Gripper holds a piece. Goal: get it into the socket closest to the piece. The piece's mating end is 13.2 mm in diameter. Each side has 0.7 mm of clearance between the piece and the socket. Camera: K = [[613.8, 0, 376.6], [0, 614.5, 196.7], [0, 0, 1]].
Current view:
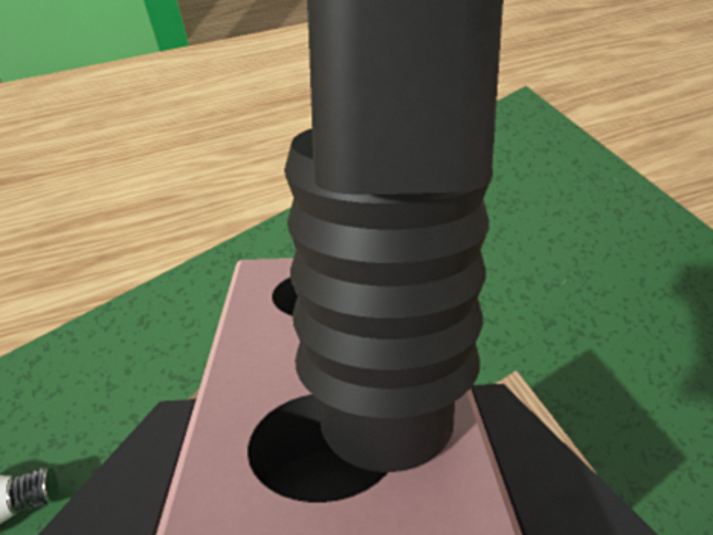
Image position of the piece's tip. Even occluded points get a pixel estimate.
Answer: [387, 424]
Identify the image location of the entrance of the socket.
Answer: [324, 441]
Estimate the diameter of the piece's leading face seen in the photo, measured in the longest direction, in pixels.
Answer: 126 px
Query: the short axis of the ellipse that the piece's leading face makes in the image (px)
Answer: 87 px
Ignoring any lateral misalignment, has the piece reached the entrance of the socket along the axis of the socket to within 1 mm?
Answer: yes
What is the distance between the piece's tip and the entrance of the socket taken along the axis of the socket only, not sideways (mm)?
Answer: 0.2 mm
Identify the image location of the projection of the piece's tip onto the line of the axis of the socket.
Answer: [324, 439]
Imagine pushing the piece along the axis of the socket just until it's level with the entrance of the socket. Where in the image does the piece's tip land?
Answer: [387, 425]
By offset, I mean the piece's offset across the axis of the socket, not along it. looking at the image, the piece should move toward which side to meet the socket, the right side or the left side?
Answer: the left side
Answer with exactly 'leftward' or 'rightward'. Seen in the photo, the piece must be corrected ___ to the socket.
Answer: leftward
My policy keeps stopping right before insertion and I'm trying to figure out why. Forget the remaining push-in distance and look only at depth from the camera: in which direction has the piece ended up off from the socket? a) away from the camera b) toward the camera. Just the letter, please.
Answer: a
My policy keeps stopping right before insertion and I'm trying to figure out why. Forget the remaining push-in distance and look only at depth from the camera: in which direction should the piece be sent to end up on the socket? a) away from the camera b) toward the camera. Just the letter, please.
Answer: b
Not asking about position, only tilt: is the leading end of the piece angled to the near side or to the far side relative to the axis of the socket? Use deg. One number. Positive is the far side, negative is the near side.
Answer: 0
